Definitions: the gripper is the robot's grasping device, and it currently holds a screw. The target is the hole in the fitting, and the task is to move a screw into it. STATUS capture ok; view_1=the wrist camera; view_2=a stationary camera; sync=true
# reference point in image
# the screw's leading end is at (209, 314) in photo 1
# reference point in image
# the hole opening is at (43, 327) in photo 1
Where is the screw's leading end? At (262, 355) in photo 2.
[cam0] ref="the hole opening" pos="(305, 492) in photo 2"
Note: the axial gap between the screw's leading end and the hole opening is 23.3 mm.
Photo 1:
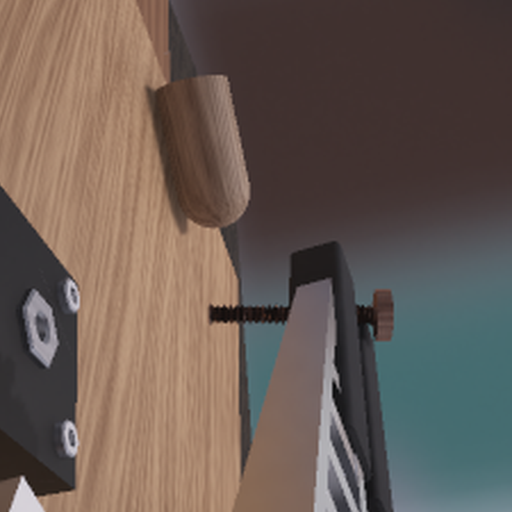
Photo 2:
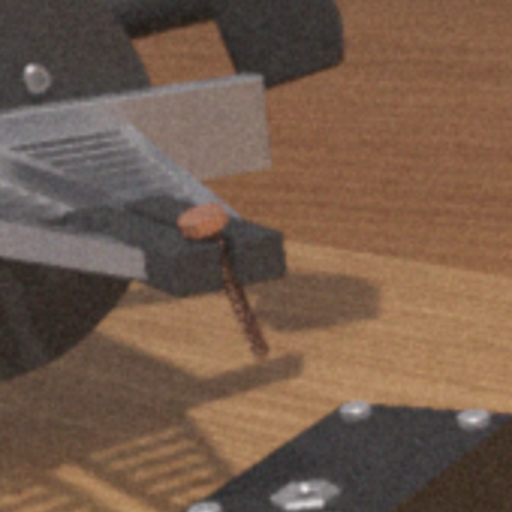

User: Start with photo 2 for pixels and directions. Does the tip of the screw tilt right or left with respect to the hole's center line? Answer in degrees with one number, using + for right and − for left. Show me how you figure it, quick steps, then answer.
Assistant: Tip at (262, 355)
20 mm back along its center line: (212, 242)
If it were straight, that would be at (239, 229)
The difference has a component of 28.7 px left
At about 6.74 px/mm, that's 28.7 / 6.74 = 4.3 mm
Its rear end leans asin(4.3 / 20) = 12° that way, so its tip points right
So: 12
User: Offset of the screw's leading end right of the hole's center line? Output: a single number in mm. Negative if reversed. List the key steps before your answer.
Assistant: Tip at (262, 355), hole at (305, 492)
Gap along the axis ≈ 23.3 mm
Pushed straight in, it lands at (288, 494)
Its miss has a component of 17.2 px left
Scale that way ≈ 6.37 px/mm
Offset = 17.2 / 6.37 = 2.7 mm
So: -2.7
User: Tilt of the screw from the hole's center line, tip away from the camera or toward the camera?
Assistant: away
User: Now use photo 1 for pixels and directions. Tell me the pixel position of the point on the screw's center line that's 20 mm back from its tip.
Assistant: (355, 314)
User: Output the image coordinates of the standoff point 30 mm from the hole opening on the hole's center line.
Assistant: (252, 285)
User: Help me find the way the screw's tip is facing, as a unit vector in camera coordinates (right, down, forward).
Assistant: [-1.00, -0.01, -0.04]
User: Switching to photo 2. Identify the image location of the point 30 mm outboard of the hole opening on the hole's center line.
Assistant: (272, 311)
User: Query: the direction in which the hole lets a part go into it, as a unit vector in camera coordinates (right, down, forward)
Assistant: [0.11, 0.90, 0.43]
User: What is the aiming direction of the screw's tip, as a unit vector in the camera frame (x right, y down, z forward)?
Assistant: [0.29, 0.78, 0.56]
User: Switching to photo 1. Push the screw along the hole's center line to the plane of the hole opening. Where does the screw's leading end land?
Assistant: (47, 346)
